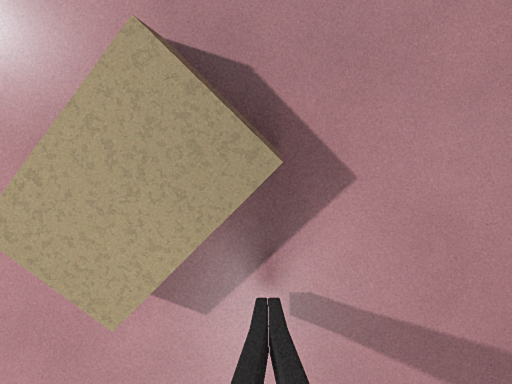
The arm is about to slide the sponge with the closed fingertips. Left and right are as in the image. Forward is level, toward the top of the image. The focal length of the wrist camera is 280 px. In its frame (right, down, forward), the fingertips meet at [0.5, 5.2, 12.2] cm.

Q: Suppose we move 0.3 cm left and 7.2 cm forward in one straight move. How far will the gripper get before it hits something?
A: About 4.9 cm

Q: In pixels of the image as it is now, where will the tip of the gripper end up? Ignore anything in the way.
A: [263, 143]

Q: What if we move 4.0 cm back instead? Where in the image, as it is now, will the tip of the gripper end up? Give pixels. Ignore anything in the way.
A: [267, 381]

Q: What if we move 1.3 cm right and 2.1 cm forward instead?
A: [300, 267]

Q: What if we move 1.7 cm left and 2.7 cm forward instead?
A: [227, 253]
